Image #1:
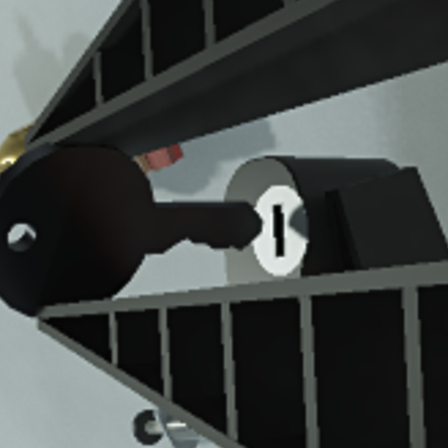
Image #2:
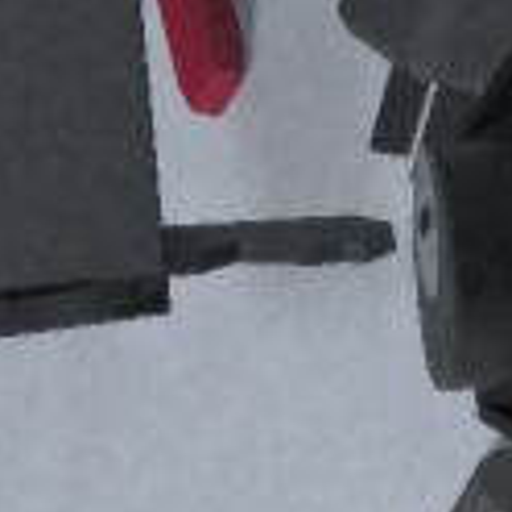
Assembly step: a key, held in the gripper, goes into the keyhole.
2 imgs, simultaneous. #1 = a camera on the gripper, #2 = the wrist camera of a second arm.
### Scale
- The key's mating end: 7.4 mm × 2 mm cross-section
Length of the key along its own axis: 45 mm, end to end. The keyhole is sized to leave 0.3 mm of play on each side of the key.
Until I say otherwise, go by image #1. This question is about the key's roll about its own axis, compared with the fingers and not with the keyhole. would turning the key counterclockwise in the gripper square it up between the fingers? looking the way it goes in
yes

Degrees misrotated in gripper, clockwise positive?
+30°

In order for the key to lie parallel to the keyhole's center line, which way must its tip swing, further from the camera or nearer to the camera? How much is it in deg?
0°

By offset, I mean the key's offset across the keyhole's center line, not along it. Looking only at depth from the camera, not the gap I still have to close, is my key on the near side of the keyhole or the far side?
It's on the far side.

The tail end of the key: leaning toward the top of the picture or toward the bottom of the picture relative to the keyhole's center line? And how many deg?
Down, 1°

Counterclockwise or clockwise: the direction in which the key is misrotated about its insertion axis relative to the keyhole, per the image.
clockwise

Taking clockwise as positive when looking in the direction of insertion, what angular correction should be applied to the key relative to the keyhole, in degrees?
-30°
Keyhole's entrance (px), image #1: (279, 230)
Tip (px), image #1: (259, 225)
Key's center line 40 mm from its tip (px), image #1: (17, 232)
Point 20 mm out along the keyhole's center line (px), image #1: (167, 232)
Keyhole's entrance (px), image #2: (425, 220)
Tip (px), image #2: (393, 236)
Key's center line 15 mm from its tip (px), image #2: (219, 247)
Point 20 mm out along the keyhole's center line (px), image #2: (192, 234)
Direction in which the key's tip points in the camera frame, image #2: [0.97, -0.09, 0.23]
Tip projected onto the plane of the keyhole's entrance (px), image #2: (425, 234)
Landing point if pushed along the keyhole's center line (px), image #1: (274, 225)

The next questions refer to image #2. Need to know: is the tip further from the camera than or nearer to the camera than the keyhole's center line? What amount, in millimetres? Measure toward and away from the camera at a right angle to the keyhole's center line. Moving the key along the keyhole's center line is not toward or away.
Further, 0.6 mm

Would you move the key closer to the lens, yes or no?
Yes
